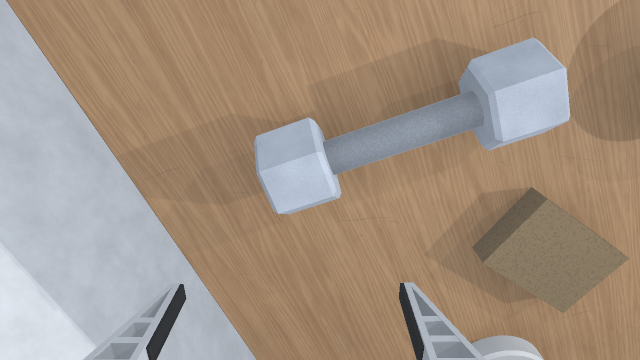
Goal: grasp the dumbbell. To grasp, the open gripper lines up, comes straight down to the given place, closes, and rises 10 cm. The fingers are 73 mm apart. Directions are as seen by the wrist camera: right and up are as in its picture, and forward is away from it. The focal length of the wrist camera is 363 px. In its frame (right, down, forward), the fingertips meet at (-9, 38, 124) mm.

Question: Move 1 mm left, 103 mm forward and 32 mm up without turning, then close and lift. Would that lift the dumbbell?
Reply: No.
